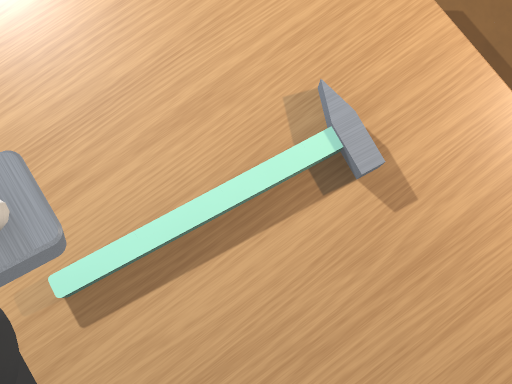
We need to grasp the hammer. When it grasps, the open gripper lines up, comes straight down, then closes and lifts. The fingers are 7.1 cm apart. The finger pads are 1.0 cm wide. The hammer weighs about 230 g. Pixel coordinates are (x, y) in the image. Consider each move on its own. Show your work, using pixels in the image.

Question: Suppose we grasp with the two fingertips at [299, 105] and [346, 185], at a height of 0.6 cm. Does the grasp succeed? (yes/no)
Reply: Way in: clear.
The fingers overlap it by 0.9 cm from their tips.
Width at the pads: 1.7 cm
Once gripped, the pads press on it head-on.
Weight: about 230 g
Center of mass: [325, 147], 0.3 cm horizontally from the middle of where it's gripped
The pads can hold that.
Answer: yes

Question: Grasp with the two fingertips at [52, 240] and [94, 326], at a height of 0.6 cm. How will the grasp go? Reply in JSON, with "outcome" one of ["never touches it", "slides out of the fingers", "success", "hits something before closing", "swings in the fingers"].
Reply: Way in: clear.
The fingers overlap it by 1.0 cm from their tips.
Width at the pads: 1.7 cm
Once gripped, the pads press on it head-on.
Weight: about 230 g
Center of mass: [325, 147], 21.1 cm horizontally from the middle of where it's gripped
That's more twist than the pads can resist.
Answer: {"outcome": "swings in the fingers"}

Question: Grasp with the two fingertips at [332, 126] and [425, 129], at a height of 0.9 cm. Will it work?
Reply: Way in: a finger hits the hammer at [334, 127].
Answer: No.
